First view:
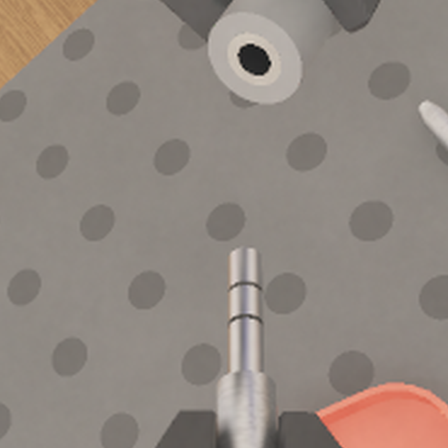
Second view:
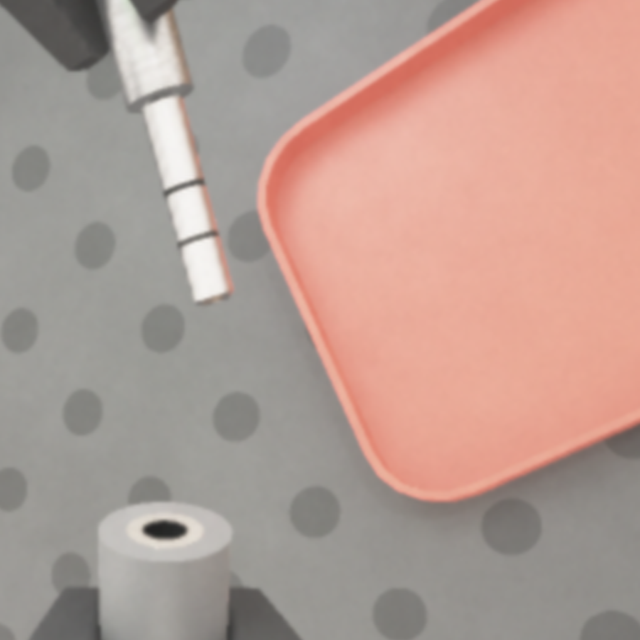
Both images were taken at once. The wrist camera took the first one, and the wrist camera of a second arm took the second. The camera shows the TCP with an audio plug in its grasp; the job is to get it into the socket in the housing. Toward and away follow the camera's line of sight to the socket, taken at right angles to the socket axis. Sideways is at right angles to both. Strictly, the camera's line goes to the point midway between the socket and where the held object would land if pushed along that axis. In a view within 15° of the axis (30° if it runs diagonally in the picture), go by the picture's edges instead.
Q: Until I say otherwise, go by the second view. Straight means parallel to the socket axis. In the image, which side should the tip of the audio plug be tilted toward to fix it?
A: Left
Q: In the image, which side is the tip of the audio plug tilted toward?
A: Right
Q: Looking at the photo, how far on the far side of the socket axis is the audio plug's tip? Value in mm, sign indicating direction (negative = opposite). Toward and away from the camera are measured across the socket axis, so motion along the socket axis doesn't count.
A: 23.7
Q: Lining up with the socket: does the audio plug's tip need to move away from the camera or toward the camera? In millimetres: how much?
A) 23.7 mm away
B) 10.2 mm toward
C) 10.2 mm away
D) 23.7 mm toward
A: D
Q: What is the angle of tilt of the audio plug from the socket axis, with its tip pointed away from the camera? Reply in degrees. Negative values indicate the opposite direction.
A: -16.1
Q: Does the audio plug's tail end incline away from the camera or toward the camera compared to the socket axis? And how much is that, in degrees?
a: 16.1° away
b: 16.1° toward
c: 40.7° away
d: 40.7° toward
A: a
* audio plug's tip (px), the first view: (245, 255)
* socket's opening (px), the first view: (254, 59)
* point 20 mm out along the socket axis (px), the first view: (210, 124)
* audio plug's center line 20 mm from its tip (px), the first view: (245, 340)
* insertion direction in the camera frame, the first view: [0.40, -0.75, 0.53]
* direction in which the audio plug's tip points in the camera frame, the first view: [0.00, -0.82, 0.57]
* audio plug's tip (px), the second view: (214, 303)
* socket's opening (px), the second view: (165, 530)
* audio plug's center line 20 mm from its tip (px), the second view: (178, 168)
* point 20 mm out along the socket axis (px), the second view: (167, 395)
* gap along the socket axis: 27.0 mm
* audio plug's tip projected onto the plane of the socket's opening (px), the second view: (208, 467)
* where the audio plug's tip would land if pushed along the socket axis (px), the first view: (297, 165)
